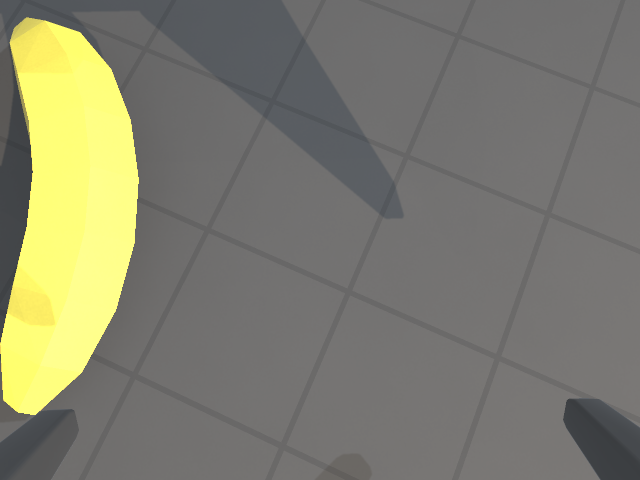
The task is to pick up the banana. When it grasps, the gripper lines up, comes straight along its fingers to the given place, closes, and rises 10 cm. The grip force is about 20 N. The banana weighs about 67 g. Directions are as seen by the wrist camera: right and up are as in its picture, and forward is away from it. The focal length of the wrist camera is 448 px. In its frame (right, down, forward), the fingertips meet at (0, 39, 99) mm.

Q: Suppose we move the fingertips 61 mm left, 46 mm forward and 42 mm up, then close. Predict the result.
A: It's held firmly, and lifts cleanly.

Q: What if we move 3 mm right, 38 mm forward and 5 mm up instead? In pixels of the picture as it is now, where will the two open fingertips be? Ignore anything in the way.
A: (154, 353) and (508, 346)

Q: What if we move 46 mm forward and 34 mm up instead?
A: (153, 257) and (487, 250)
